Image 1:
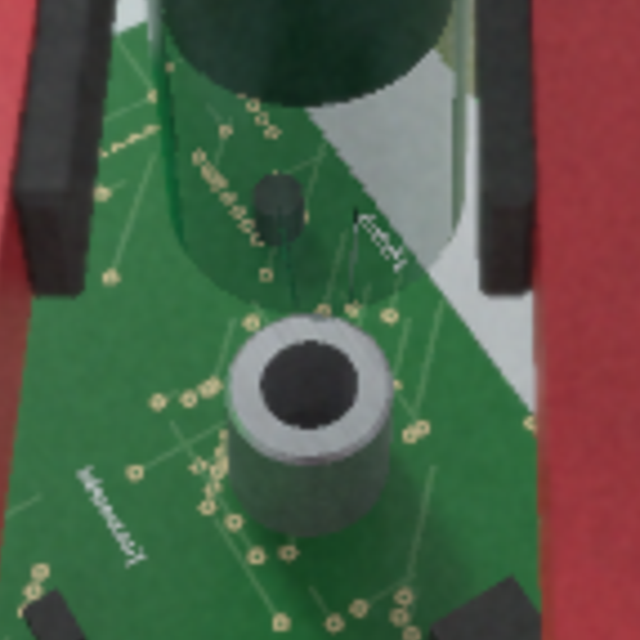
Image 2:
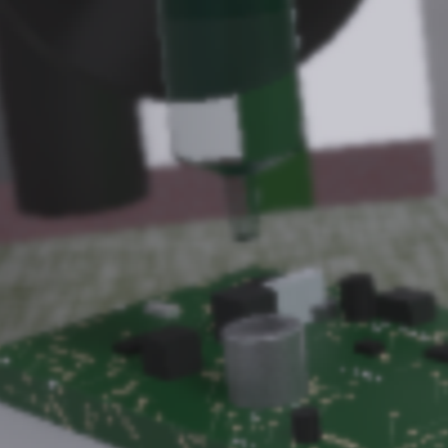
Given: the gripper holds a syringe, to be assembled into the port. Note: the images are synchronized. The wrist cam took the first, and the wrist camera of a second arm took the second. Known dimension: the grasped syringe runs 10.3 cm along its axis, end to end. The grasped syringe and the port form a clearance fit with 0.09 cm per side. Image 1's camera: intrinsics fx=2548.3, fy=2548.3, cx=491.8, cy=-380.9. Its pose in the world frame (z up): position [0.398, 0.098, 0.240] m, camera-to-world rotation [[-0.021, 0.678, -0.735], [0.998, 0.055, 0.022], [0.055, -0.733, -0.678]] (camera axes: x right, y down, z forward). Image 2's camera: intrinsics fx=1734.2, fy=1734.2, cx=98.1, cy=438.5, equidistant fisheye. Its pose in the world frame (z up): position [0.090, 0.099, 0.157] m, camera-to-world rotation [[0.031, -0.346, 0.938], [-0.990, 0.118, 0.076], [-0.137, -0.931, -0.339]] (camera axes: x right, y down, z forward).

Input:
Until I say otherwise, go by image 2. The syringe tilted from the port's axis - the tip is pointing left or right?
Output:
Left
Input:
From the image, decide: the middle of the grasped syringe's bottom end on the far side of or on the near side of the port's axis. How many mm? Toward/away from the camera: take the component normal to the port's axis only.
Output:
0.9 mm to the far side
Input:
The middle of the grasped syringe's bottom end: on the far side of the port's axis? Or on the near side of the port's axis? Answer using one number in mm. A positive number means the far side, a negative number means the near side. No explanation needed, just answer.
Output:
+0.9
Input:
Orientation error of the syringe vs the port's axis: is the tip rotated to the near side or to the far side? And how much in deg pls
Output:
0 degrees
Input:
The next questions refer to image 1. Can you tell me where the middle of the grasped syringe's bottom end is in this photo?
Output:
(322, 295)
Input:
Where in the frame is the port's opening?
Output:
(309, 384)
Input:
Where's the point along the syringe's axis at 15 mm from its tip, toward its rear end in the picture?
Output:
(315, 151)
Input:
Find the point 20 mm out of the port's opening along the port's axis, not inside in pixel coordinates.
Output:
(311, 206)
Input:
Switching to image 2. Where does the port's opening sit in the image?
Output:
(261, 326)
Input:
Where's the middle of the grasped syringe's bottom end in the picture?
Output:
(245, 237)
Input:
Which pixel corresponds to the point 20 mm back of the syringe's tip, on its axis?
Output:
(232, 87)
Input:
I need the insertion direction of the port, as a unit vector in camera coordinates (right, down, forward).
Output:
[0.14, 0.93, 0.34]
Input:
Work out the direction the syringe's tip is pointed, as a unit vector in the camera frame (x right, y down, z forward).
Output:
[0.10, 0.94, 0.34]
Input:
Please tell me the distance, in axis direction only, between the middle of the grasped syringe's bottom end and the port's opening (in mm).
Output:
12.0
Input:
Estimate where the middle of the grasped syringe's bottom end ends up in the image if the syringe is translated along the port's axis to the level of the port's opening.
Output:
(255, 324)
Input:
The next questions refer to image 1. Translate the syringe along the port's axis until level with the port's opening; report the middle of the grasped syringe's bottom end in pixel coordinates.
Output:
(320, 397)
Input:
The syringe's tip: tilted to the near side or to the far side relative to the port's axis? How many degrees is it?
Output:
0 degrees
